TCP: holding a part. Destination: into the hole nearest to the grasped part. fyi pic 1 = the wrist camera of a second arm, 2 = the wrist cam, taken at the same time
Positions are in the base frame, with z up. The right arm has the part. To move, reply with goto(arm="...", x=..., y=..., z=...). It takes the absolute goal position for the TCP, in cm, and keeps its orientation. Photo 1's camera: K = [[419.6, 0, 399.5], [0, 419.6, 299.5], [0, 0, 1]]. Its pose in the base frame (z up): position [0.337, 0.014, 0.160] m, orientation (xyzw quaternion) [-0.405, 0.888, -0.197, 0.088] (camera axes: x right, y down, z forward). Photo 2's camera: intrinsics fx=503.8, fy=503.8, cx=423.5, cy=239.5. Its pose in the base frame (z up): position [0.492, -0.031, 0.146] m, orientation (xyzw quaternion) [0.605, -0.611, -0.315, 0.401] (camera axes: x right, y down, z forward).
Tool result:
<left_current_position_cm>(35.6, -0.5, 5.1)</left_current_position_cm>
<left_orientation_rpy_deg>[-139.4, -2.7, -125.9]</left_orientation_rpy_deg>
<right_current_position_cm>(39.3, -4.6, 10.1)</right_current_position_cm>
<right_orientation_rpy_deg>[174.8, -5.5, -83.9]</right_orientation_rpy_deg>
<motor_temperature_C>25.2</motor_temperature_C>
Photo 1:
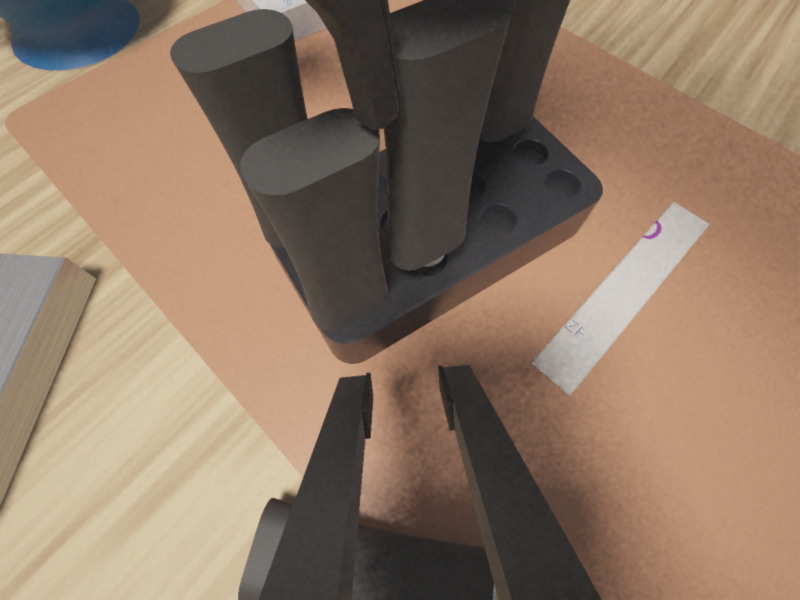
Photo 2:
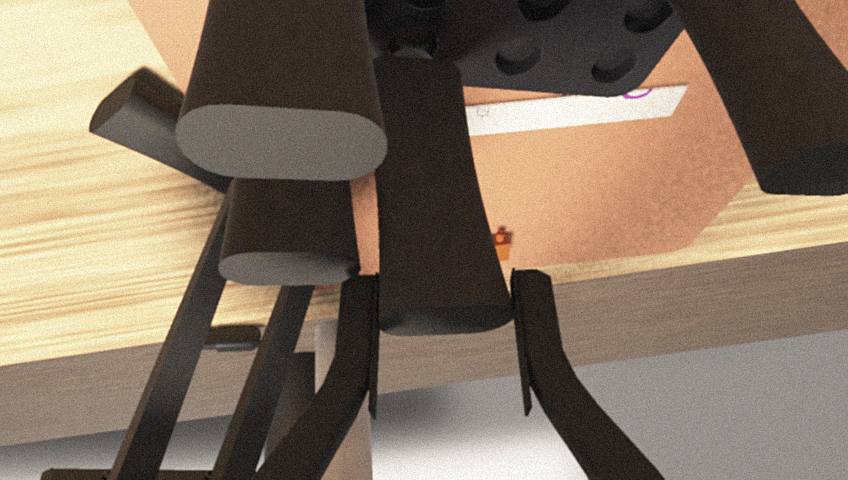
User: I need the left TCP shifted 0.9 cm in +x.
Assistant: goto(arm="left", x=36.5, y=-0.5, z=5.1)
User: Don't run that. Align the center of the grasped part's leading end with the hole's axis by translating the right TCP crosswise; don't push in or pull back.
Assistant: goto(arm="right", x=39.3, y=-4.8, z=10.1)
